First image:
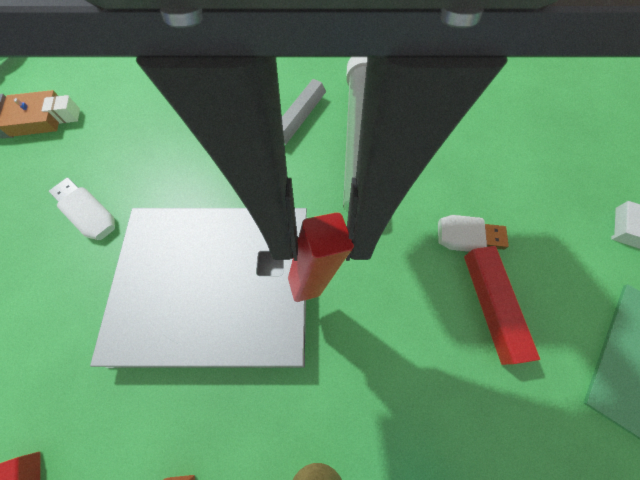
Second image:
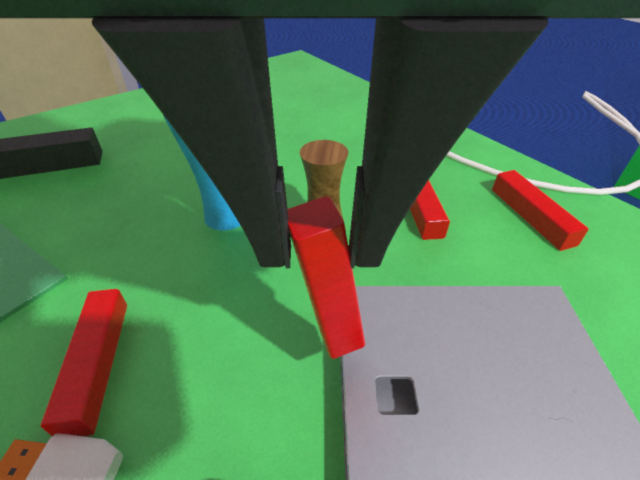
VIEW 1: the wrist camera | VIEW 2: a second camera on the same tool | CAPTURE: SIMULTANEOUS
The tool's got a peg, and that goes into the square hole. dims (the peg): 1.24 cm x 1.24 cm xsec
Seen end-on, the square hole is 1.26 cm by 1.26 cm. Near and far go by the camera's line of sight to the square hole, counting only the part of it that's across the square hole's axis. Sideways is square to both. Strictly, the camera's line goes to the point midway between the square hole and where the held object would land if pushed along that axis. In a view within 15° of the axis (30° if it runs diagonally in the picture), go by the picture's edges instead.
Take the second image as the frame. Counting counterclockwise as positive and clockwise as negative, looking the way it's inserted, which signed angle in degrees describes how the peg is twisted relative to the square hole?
17°

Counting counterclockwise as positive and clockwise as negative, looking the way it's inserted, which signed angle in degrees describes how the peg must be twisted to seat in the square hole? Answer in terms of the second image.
-17°

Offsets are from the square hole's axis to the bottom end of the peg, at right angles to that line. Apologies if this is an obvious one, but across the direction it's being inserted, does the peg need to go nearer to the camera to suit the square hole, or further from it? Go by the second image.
nearer

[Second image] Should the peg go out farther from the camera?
No

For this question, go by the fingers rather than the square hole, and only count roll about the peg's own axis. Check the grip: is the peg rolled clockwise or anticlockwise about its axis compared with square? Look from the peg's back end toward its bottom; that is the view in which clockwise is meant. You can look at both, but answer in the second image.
anticlockwise

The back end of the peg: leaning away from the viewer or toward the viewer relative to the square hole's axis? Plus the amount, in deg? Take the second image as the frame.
toward, 3°

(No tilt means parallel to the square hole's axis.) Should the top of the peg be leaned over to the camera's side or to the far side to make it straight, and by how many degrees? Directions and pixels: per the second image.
To the far side, 3 degrees.

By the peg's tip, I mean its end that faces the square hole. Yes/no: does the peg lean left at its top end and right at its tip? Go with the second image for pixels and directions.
yes

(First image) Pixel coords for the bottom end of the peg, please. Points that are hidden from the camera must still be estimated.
(304, 285)

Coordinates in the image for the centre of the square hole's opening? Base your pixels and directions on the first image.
(270, 263)

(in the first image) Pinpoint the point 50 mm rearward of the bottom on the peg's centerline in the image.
(325, 238)

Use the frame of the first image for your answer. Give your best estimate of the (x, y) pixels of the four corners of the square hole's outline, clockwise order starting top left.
(258, 250), (284, 250), (282, 275), (256, 275)

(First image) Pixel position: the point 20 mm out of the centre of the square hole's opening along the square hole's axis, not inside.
(263, 247)

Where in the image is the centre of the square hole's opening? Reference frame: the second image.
(396, 394)

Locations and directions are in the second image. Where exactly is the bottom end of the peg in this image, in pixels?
(342, 337)

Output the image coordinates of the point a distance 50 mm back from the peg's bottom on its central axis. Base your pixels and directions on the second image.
(315, 226)

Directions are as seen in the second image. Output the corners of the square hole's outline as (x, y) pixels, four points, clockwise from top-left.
(374, 376), (412, 376), (419, 414), (378, 414)

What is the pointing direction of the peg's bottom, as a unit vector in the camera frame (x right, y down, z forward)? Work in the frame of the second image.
[0.17, 0.71, 0.68]

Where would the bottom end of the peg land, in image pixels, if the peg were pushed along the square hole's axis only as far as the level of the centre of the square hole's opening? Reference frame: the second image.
(341, 355)

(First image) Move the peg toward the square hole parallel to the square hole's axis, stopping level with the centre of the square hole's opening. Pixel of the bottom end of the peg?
(305, 291)

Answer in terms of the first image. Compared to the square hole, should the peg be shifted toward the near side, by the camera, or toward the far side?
Toward the far side, 19 mm.
